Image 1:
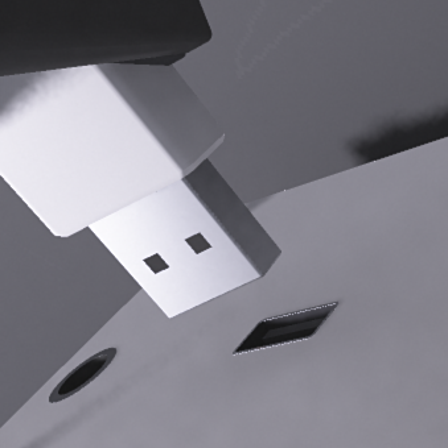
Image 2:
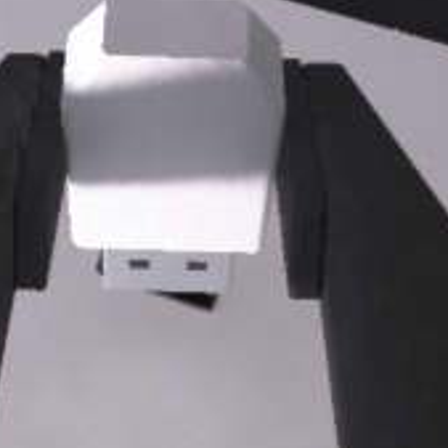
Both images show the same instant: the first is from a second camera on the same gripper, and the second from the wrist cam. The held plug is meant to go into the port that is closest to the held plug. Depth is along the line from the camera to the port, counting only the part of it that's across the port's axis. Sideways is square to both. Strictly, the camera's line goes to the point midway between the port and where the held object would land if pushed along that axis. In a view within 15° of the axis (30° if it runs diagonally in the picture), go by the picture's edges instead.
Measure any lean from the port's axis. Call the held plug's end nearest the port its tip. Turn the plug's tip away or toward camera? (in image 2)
away
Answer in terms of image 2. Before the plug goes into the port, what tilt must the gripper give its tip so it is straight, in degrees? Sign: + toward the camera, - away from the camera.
-3°
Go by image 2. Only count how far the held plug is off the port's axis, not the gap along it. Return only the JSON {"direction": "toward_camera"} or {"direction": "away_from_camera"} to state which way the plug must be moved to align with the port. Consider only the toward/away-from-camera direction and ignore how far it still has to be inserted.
{"direction": "away_from_camera"}
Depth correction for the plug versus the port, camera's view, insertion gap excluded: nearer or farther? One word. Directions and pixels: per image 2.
farther
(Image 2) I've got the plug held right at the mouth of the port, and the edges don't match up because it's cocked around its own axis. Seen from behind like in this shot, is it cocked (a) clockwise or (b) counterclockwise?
b
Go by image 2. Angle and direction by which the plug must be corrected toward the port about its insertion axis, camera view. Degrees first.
16° clockwise
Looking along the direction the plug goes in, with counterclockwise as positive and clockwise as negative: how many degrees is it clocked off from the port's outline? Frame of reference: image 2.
16°
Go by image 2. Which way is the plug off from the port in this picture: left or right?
right
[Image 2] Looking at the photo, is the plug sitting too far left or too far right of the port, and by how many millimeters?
Too far right, 0.7 mm
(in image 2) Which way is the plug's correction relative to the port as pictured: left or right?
Left
